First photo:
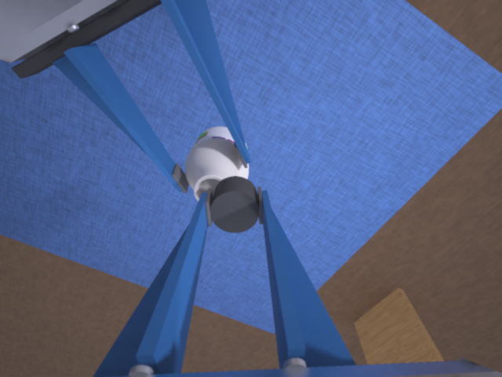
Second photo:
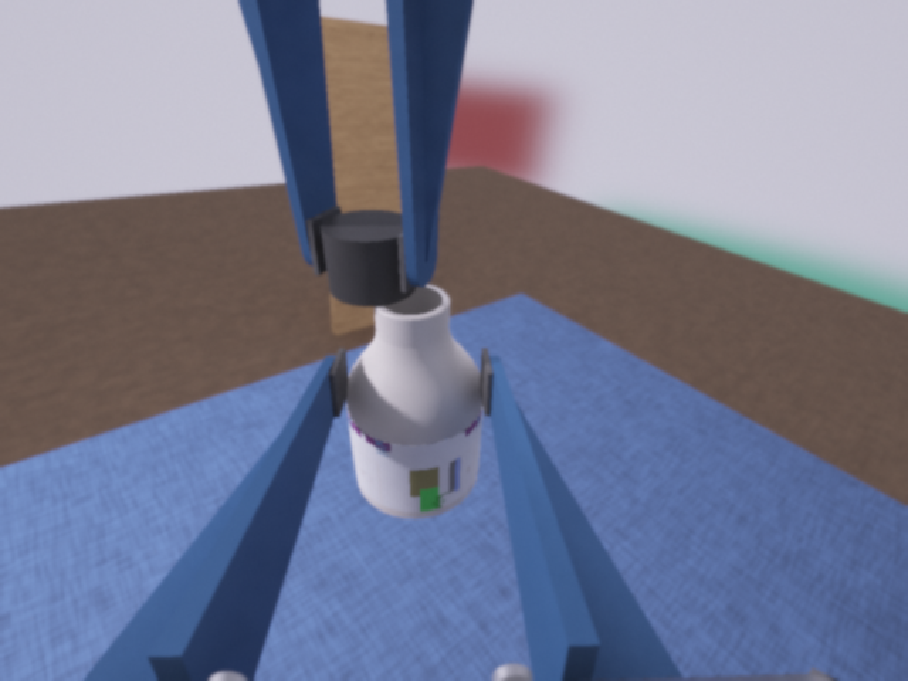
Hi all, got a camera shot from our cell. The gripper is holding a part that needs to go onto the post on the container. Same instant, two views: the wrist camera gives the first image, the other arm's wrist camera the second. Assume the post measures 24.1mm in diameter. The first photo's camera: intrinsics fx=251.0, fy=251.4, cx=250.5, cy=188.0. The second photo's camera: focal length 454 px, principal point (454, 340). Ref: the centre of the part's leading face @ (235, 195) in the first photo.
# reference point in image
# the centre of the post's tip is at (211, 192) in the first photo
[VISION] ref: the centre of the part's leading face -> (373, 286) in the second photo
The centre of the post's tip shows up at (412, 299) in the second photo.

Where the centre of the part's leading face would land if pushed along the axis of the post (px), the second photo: (373, 286)
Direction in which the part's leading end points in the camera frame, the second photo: [-0.02, 0.83, 0.55]
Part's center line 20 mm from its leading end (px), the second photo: (369, 228)
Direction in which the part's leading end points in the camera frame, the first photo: [-0.03, -0.45, 0.89]
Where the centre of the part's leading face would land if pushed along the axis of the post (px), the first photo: (235, 195)
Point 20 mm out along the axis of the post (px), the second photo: (410, 239)
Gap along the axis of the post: 0.2 mm
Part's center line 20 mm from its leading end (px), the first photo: (234, 212)
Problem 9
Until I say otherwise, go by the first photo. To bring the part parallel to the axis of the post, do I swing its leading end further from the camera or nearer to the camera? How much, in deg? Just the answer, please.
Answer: 0°
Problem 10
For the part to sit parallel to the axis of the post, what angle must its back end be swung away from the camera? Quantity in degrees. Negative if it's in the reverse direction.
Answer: 0
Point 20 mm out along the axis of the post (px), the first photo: (208, 208)
